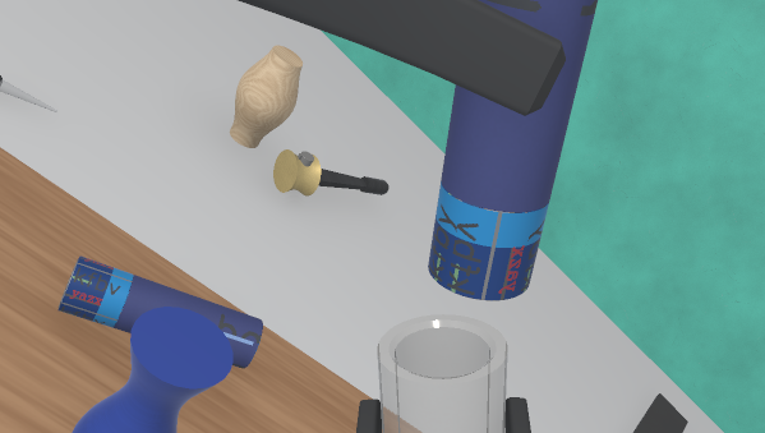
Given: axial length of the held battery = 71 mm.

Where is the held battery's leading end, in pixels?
(478, 274)
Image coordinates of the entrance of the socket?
(442, 346)
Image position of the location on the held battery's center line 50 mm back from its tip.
(529, 17)
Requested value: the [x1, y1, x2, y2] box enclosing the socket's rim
[394, 322, 490, 373]
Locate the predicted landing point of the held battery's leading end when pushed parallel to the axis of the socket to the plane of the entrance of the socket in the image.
(477, 362)
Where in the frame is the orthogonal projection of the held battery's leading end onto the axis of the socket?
(441, 260)
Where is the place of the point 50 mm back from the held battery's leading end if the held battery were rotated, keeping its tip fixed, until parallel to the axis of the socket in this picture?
(482, 11)
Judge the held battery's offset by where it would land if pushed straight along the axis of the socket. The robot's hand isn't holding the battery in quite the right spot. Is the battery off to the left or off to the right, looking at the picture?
It's off to the right.
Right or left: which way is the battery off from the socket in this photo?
It's off to the right.
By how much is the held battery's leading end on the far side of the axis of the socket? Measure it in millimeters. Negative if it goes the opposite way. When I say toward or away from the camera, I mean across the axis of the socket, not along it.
-6
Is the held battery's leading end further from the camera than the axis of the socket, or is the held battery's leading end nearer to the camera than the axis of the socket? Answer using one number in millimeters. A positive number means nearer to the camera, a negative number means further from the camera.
6
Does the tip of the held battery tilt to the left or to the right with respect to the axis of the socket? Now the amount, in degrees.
left, 9 degrees
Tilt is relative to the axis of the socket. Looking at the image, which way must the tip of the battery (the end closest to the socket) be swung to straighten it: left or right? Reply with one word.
right
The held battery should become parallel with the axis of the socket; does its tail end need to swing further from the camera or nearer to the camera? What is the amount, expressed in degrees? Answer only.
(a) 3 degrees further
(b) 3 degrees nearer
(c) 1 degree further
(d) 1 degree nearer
a
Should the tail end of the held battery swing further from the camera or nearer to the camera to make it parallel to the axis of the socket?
further
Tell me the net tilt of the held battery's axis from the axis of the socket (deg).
9 degrees
